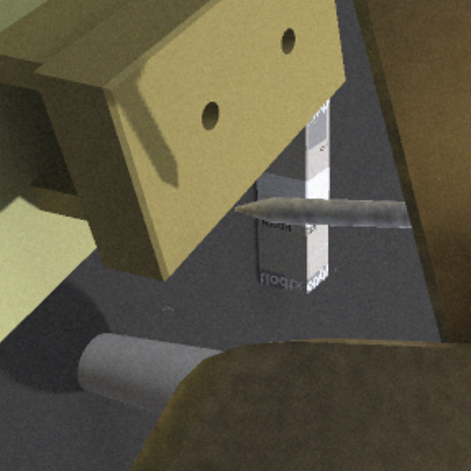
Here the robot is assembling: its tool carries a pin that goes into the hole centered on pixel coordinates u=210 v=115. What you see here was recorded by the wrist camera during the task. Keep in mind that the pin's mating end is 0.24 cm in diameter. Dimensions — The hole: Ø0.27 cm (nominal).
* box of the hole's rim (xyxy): [201, 101, 219, 130]
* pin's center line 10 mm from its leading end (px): [341, 212]
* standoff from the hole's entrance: 4.4 mm
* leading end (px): [235, 208]
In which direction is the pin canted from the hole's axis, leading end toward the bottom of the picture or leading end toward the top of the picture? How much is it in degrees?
10.3° down
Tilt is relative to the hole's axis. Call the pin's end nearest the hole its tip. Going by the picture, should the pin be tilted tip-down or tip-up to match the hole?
tip-up
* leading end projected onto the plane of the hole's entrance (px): [191, 198]
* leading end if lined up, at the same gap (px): [254, 125]
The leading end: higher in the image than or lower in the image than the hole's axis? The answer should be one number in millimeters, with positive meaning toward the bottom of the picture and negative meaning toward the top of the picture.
7.9
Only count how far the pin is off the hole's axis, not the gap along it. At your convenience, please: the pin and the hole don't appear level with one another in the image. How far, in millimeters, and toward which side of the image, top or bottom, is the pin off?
Toward the bottom, 7.9 mm
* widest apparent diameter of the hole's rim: 30 px
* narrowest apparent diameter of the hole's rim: 17 px
